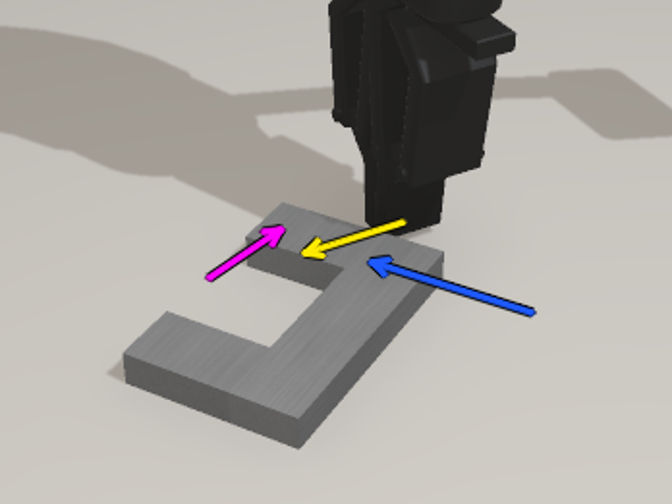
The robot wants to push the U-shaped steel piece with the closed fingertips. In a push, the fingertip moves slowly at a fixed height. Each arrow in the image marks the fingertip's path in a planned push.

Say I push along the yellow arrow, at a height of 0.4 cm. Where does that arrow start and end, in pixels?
From [402, 222] to [305, 252]

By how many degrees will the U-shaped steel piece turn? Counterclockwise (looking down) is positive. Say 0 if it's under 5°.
18
